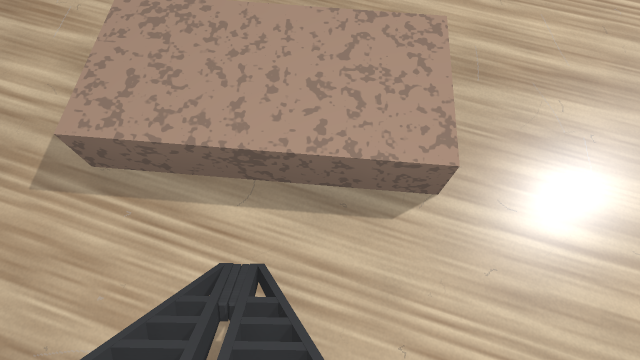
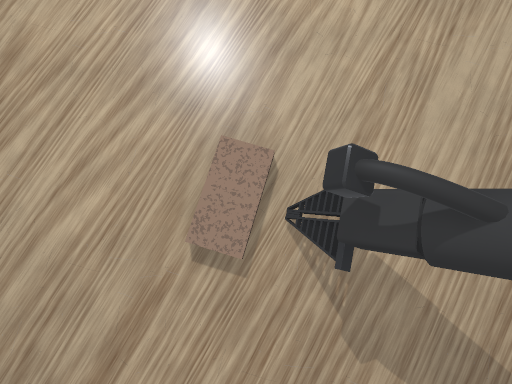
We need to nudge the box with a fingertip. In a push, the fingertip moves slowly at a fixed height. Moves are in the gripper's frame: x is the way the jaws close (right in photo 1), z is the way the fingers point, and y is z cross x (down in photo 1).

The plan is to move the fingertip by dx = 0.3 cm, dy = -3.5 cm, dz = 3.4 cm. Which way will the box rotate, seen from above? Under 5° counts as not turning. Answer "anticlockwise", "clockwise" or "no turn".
no turn
